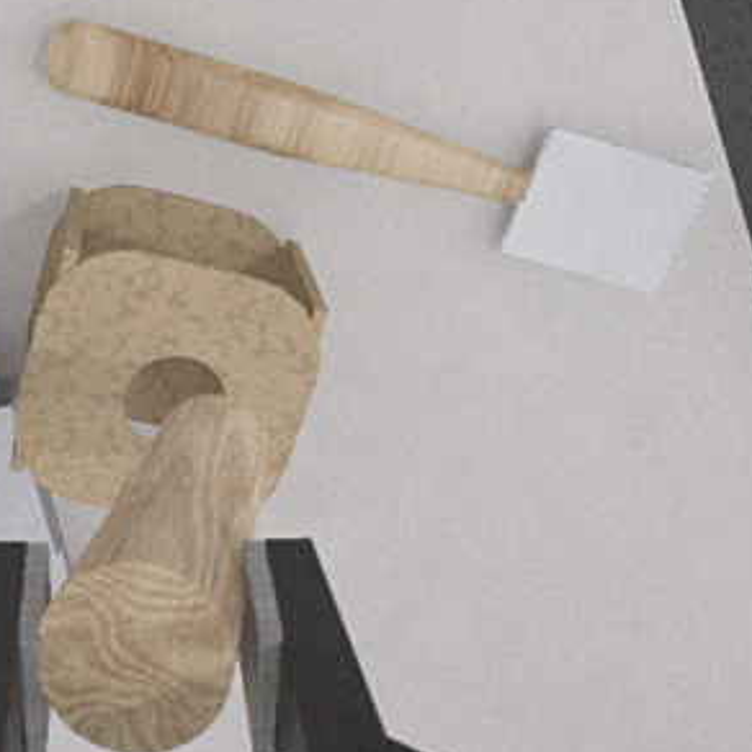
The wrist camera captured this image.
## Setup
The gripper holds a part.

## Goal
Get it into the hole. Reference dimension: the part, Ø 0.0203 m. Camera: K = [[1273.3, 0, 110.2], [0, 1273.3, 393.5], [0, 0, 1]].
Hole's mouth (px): (175, 405)
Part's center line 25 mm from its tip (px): (200, 479)
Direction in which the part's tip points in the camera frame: [0.15, -0.16, 0.98]
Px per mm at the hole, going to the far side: 4.3
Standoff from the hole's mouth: 0.033 m
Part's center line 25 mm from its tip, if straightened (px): (222, 519)
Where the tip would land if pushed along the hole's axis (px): (200, 376)
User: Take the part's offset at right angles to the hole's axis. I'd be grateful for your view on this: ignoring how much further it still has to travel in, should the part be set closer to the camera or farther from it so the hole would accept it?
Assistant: farther
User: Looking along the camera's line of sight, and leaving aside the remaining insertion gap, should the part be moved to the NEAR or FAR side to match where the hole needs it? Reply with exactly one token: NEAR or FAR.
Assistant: FAR
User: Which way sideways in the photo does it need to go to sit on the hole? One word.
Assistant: left
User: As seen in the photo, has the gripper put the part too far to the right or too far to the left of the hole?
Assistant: It has put it too far to the right.
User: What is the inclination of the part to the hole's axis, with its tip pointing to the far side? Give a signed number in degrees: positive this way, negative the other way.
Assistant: 17
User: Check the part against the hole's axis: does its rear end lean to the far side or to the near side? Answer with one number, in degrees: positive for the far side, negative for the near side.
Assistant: -17
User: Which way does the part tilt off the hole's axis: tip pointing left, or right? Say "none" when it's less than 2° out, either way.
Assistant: Right
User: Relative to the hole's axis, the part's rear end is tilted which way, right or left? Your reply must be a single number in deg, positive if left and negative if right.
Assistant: 6
